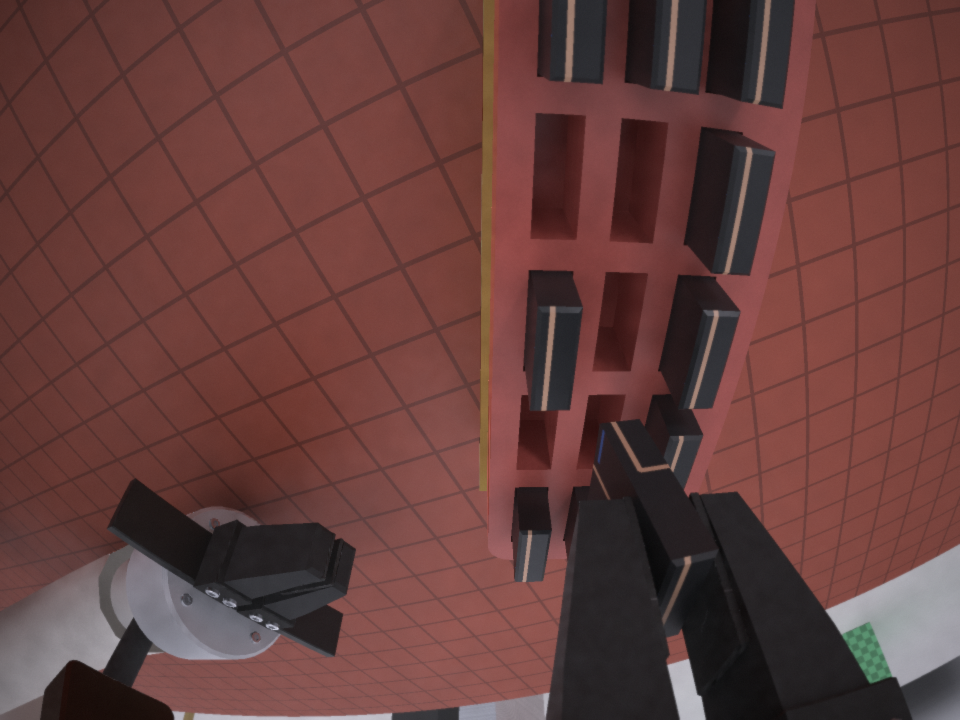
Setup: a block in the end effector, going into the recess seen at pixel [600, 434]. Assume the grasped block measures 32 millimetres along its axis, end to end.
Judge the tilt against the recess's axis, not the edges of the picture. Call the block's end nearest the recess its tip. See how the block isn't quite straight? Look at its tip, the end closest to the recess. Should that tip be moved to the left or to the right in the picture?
Right

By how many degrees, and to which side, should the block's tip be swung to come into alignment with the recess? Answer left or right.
9.1 degrees, right

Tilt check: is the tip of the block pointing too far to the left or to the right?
left

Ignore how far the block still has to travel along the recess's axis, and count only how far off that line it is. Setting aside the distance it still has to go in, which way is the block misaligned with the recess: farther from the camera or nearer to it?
Nearer
